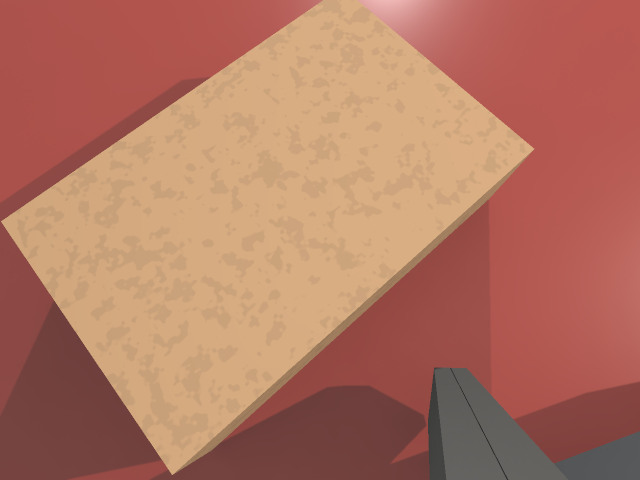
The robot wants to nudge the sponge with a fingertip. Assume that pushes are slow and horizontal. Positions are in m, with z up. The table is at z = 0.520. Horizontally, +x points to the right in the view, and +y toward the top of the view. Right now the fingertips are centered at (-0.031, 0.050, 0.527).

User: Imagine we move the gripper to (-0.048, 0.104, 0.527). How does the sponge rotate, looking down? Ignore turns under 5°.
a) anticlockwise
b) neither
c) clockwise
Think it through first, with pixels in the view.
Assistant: The push goes from (444, 390) to (362, 178).
In the view, it goes mostly up.
The center of mass is at (279, 208). Projected to the push's height, it's at (282, 218).
The push's line passes right of the center of mass.
Pushing up, right of the center of mass, turns it counterclockwise.
Answer: a

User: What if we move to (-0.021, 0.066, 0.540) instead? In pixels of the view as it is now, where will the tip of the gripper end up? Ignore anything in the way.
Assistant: (499, 310)
